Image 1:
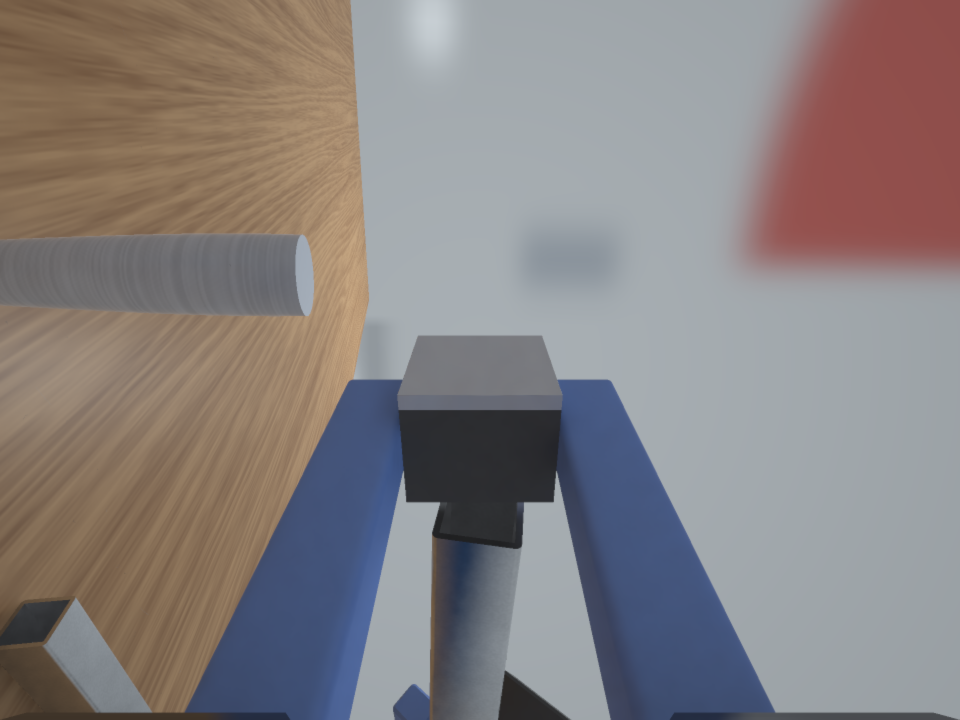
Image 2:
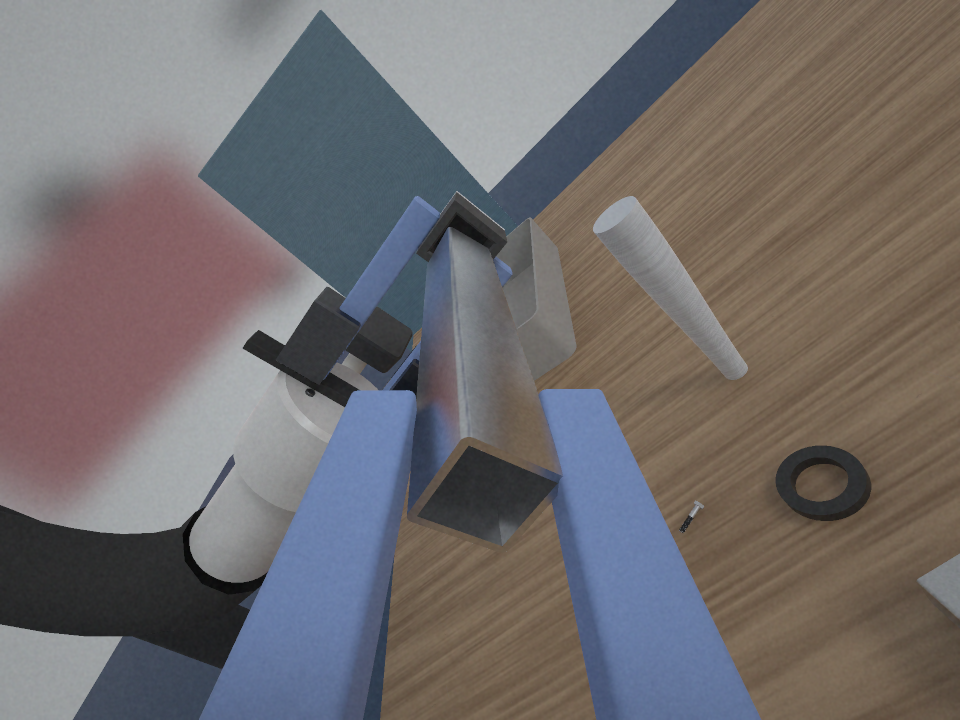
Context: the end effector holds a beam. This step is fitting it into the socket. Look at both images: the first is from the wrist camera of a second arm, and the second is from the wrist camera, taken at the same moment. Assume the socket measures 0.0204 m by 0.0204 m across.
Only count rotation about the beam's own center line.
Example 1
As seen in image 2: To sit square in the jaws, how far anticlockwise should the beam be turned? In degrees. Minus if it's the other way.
31

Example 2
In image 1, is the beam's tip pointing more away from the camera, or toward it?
Toward
